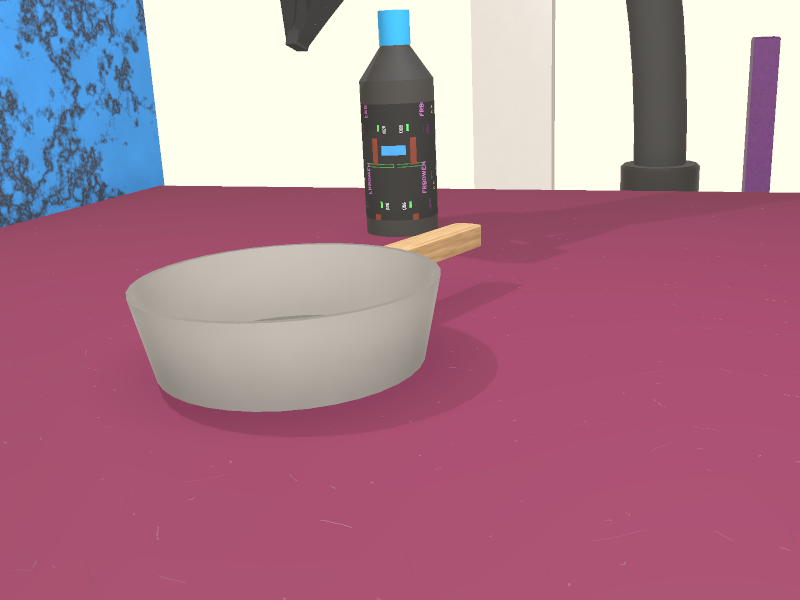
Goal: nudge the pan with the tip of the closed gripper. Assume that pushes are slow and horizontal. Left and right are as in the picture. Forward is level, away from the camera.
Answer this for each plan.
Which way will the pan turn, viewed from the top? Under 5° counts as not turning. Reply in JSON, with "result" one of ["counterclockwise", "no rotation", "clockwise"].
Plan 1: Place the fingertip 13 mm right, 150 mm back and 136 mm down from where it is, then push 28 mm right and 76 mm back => {"result": "clockwise"}
